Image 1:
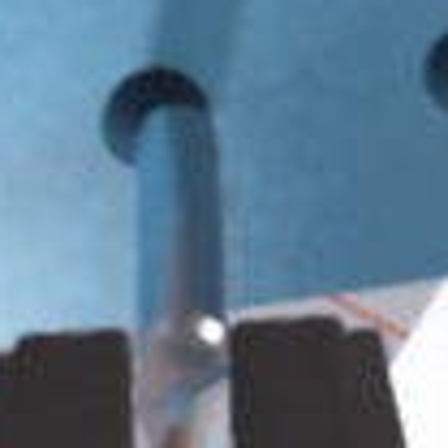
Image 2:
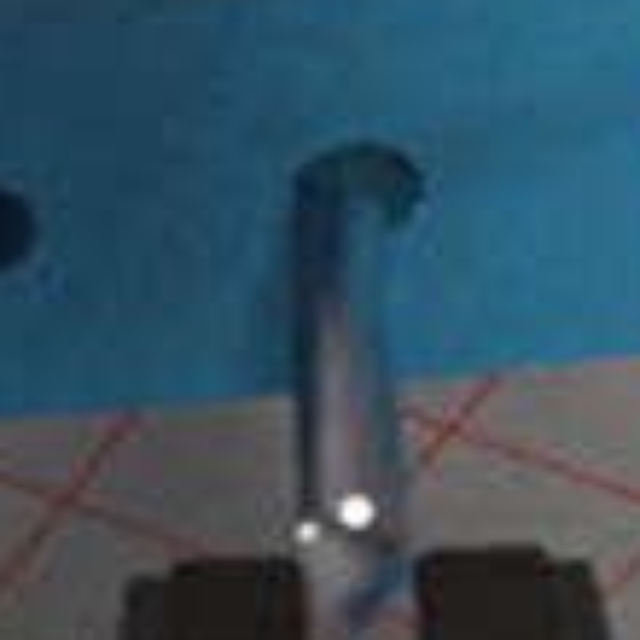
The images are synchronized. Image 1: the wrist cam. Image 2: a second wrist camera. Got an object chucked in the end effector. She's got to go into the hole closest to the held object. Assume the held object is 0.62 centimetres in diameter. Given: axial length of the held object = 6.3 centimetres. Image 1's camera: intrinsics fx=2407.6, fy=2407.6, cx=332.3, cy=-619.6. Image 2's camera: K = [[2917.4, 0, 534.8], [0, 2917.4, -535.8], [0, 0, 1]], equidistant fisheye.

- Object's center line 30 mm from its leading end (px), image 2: (355, 568)
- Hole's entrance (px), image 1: (156, 119)
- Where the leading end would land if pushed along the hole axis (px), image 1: (176, 121)
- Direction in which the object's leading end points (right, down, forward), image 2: [-0.09, -0.42, 0.90]
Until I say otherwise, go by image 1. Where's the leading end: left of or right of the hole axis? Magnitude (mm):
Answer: Right, 1.5 mm
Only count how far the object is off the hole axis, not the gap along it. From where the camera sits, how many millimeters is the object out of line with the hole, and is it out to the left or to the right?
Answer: 1.5 mm, to the right
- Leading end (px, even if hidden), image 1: (177, 138)
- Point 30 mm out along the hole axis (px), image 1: (159, 327)
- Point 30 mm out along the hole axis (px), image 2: (379, 550)
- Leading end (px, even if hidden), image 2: (336, 223)
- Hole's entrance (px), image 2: (359, 194)
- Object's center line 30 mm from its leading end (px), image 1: (183, 377)
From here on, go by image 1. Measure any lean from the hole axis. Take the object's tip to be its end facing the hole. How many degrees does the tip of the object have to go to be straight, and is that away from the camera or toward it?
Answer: 3°, away from the camera
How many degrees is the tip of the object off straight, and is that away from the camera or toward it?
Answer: 3°, toward the camera
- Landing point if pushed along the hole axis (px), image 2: (334, 192)
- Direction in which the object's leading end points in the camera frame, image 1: [-0.08, -0.19, 0.98]
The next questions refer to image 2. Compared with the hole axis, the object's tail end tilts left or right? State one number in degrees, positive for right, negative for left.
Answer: 0
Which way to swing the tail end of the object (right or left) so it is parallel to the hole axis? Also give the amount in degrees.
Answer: 0 degrees
